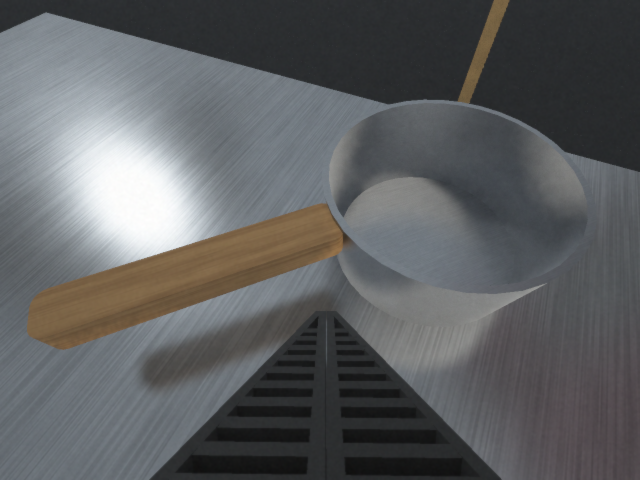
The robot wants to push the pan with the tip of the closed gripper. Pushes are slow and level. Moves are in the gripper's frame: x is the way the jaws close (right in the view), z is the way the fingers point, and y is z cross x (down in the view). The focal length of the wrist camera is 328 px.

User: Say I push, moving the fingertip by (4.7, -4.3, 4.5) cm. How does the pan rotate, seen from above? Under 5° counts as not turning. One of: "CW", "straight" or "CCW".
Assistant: straight

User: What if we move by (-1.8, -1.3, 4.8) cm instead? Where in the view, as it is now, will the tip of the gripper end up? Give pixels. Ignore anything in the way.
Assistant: (293, 264)

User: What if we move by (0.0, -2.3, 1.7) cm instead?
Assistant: (326, 260)

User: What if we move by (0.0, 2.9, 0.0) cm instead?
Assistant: (326, 388)

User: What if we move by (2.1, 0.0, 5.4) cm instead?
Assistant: (362, 283)

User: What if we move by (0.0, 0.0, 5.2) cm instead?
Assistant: (326, 284)
